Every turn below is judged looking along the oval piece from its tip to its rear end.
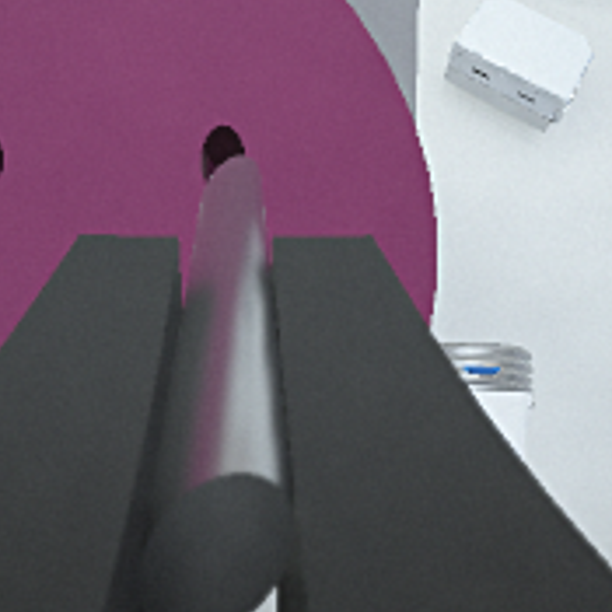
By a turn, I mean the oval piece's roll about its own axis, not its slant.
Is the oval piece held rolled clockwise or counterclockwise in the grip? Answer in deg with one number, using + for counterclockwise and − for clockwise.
21
